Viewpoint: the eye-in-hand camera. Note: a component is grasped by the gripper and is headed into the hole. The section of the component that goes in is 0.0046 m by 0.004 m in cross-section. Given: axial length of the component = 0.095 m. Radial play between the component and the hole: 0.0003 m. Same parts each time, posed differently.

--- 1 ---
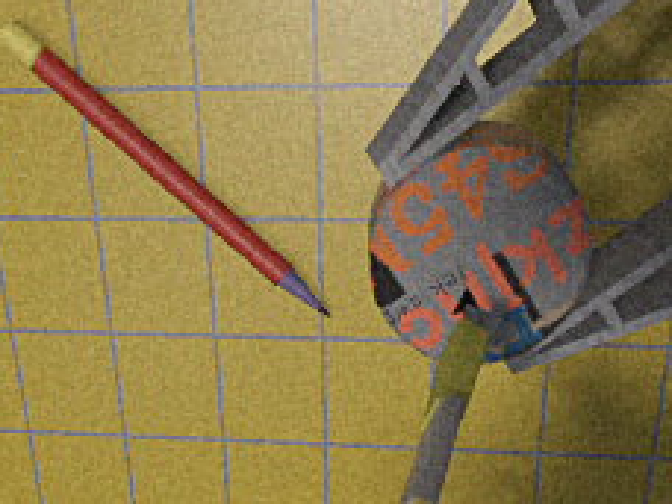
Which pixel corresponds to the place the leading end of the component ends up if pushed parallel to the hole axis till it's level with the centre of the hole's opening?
x=464, y=270
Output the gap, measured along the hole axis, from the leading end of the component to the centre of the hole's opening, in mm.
20.5 mm

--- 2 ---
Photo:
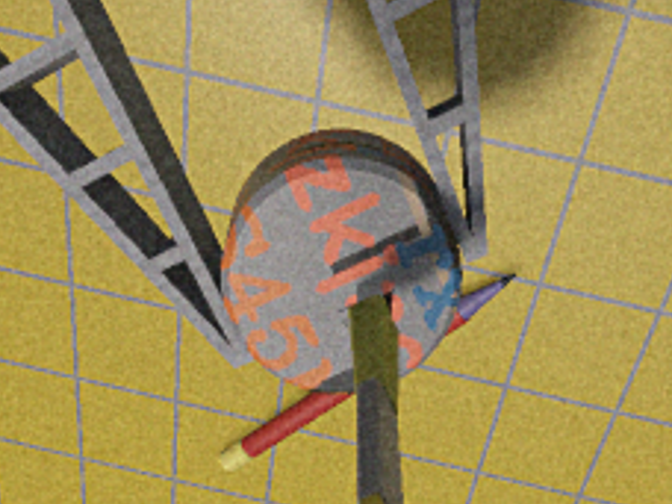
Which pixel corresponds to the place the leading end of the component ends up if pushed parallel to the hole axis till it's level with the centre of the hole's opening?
x=372, y=285
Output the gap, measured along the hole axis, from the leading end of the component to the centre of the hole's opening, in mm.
0.2 mm

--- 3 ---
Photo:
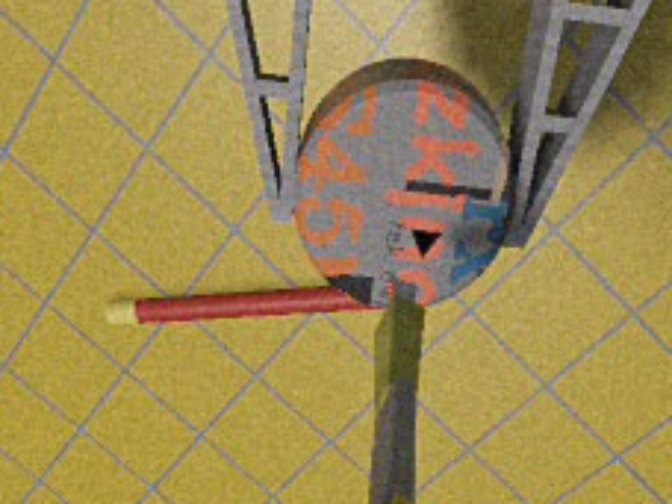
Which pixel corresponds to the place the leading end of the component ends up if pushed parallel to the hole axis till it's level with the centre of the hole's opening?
x=396, y=237
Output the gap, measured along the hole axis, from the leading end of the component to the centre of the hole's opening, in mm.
24.5 mm

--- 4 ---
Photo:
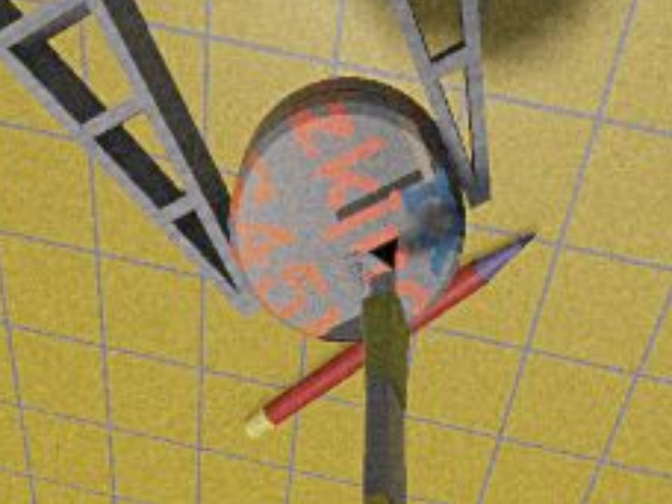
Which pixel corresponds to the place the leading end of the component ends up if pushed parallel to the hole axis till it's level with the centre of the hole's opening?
x=384, y=259
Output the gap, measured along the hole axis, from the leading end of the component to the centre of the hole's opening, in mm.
9.2 mm
